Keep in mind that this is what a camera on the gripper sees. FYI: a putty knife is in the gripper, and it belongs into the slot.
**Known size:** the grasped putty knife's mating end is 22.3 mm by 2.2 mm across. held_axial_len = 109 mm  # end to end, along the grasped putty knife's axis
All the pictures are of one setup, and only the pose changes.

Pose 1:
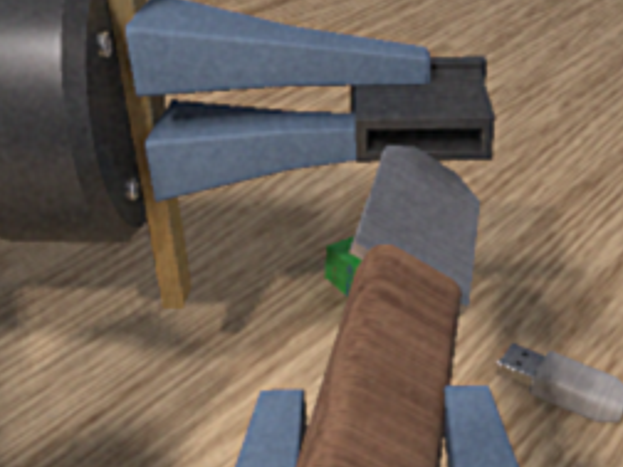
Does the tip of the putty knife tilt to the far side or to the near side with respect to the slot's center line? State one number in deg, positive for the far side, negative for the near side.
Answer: 2

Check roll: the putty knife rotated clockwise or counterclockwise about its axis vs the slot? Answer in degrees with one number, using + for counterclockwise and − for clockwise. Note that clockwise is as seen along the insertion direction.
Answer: -30

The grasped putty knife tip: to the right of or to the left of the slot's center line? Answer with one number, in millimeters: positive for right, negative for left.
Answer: 2

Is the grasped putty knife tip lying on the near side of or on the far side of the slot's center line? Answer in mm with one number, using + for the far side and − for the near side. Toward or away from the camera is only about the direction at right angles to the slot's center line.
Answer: 2

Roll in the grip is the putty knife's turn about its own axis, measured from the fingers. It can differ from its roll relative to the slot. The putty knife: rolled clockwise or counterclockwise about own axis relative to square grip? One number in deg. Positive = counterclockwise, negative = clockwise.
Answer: -30

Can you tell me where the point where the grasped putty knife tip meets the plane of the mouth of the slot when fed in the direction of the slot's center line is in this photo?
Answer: [432, 145]

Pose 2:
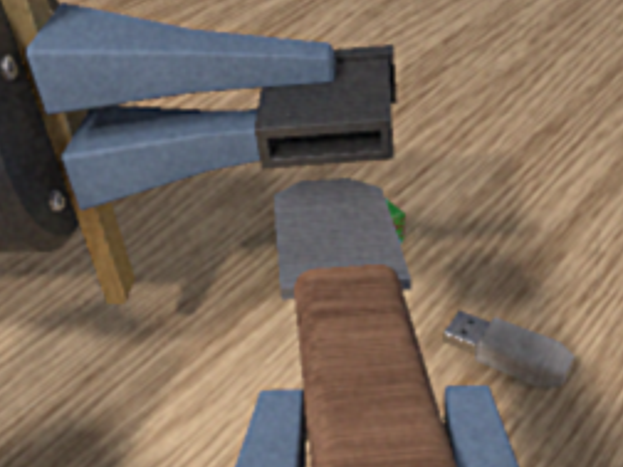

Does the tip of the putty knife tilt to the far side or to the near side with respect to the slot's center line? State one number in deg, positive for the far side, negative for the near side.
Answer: 10

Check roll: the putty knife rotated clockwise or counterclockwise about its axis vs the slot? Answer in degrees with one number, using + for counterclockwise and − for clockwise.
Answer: -4

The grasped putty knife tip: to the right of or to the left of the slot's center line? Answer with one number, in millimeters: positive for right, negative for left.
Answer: 0

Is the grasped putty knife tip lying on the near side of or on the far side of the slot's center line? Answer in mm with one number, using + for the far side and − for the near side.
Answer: 2

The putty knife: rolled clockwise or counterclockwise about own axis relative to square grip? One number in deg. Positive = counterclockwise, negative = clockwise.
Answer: 0

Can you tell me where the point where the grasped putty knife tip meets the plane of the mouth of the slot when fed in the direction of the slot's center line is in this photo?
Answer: [326, 153]

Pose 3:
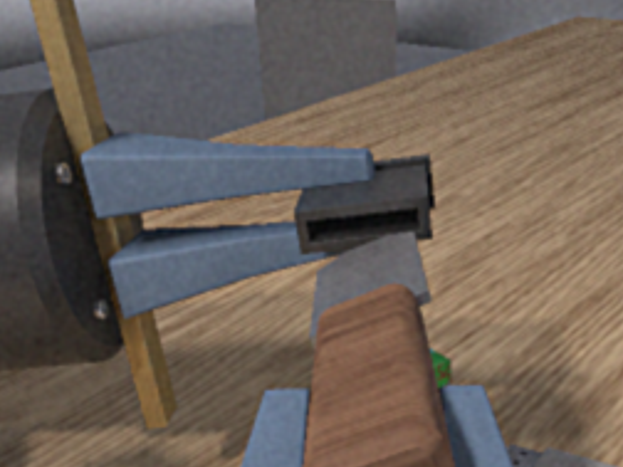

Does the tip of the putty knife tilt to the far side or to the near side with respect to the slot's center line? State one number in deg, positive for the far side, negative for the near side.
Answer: 3

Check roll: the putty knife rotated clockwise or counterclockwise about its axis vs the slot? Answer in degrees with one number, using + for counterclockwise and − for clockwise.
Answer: 15

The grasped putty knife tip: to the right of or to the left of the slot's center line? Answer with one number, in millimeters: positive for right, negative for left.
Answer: 1

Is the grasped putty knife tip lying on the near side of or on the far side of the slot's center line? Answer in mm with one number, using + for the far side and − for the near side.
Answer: 4

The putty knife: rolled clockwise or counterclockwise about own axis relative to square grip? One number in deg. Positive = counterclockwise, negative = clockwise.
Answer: 21

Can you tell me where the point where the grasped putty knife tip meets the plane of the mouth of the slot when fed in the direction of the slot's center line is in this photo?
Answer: [366, 242]

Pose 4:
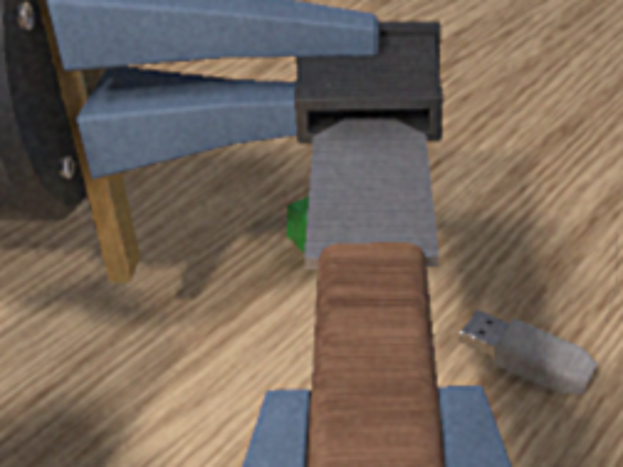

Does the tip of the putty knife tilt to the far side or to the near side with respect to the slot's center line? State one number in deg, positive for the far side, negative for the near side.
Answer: 0

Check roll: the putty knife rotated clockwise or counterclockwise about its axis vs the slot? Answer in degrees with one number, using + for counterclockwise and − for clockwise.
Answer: 0

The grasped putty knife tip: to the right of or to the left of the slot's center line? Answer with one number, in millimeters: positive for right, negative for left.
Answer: 0

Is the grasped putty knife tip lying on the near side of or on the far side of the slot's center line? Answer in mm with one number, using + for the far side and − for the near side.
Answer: 0

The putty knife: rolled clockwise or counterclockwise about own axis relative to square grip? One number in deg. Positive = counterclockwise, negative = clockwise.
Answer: 0

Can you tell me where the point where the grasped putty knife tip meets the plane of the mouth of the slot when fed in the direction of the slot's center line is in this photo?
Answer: [369, 121]

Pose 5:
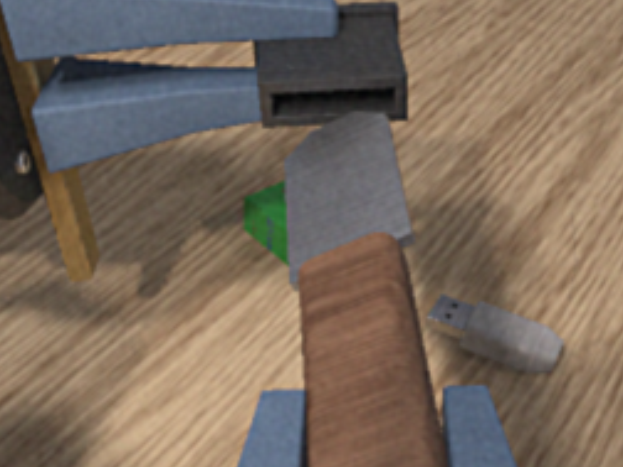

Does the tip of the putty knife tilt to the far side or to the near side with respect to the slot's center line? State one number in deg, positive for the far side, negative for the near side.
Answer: 0

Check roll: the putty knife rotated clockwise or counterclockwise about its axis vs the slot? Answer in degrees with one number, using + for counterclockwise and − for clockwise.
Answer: 23

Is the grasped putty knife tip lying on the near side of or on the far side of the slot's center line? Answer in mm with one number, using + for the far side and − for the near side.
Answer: 4

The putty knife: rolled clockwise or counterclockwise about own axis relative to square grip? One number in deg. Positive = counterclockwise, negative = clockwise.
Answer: 23

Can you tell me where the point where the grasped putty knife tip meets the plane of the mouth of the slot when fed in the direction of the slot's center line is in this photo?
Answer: [334, 119]

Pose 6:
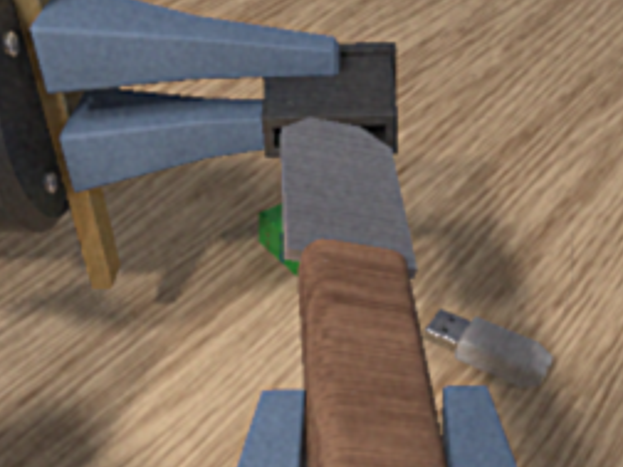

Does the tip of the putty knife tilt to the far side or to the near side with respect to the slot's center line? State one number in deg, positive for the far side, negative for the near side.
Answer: 0

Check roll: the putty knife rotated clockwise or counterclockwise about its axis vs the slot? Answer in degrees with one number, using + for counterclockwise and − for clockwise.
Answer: -15

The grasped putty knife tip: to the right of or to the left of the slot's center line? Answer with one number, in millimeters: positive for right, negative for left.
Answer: 1

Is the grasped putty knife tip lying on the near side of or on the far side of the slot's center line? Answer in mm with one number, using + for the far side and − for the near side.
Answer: -10

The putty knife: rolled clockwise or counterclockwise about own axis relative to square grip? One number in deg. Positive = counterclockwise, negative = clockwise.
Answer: -15

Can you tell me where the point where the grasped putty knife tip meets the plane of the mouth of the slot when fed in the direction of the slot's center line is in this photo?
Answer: [333, 93]

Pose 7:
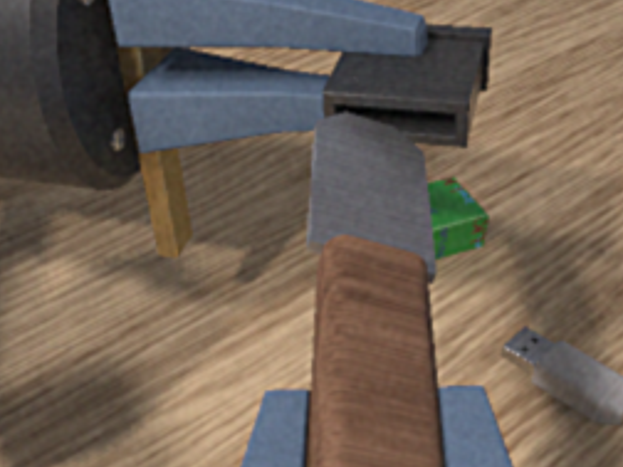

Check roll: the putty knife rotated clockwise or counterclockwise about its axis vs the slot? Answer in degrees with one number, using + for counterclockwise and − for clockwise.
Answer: -19

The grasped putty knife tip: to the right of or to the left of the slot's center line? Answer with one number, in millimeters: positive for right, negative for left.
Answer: -5

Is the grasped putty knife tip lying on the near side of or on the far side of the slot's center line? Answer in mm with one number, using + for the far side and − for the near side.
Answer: 2

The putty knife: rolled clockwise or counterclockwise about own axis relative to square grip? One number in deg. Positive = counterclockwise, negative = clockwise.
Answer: -19

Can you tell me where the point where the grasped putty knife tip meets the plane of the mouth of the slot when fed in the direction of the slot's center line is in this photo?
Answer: [370, 119]

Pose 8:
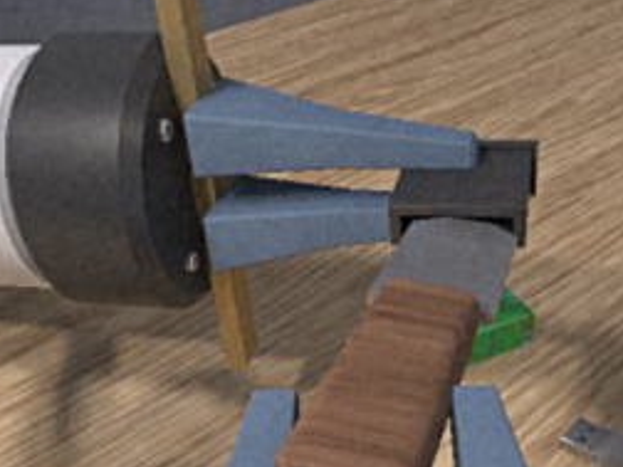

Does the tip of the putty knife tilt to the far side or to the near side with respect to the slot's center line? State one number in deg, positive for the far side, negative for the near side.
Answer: 8

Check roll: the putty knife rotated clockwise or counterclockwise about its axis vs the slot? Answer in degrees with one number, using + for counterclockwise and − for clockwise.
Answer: -7

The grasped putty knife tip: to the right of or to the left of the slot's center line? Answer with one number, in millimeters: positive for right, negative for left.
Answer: 3

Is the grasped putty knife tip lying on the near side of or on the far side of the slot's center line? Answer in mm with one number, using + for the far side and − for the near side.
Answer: -2

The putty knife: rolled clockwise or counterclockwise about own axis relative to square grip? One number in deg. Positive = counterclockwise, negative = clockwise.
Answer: -6

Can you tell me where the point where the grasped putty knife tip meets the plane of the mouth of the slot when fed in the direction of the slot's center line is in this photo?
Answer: [470, 221]
